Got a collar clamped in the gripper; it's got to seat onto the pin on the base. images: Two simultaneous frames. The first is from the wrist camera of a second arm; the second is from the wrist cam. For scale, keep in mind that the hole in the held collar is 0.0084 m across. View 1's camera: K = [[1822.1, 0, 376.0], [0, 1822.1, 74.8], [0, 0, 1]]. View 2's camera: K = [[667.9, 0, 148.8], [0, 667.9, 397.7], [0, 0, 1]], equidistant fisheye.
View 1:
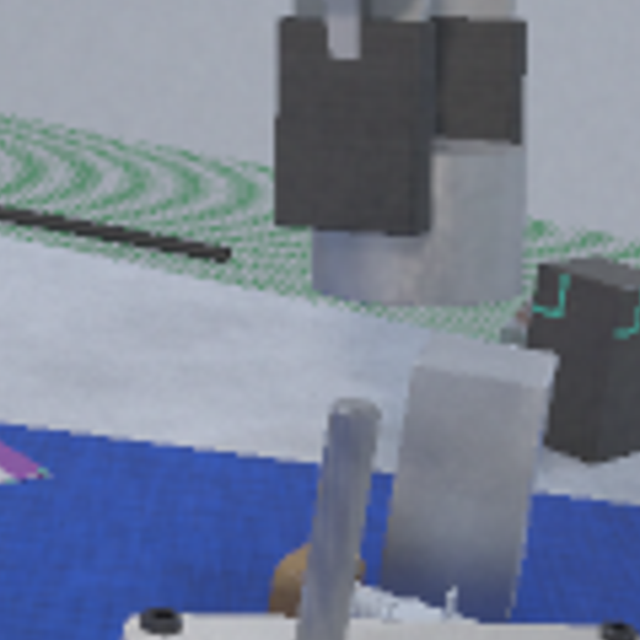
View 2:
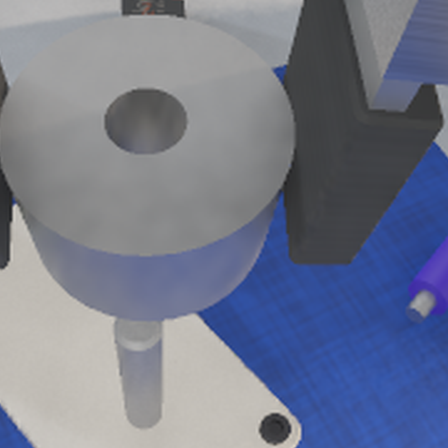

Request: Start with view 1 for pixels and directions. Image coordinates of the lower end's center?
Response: (417, 288)

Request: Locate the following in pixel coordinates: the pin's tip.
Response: (356, 403)

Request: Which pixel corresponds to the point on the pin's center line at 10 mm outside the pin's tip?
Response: (367, 337)

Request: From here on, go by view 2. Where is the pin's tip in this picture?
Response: (138, 325)

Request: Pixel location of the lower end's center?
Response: (148, 210)

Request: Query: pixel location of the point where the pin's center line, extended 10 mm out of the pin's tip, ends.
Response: (135, 293)

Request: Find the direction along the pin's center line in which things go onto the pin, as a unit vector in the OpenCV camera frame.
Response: [0.01, 0.33, 0.94]

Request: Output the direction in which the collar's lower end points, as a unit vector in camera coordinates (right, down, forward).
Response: [0.02, 0.19, 0.98]

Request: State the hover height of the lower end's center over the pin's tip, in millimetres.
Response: 19.2

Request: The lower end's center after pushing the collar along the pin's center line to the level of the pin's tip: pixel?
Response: (150, 282)

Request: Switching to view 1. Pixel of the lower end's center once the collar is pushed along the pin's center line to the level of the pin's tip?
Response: (396, 419)

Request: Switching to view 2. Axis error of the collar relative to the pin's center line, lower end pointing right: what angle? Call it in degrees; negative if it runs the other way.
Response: 0

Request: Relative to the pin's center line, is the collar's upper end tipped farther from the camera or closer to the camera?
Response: closer

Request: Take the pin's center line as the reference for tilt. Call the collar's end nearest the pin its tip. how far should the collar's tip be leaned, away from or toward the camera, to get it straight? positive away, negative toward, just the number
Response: -8°

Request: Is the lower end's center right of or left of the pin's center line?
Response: right

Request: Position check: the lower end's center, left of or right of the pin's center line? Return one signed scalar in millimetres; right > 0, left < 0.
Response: 2.2

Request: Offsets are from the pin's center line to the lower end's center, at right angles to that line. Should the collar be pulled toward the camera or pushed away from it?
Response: pulled

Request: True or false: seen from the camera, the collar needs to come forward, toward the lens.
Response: True
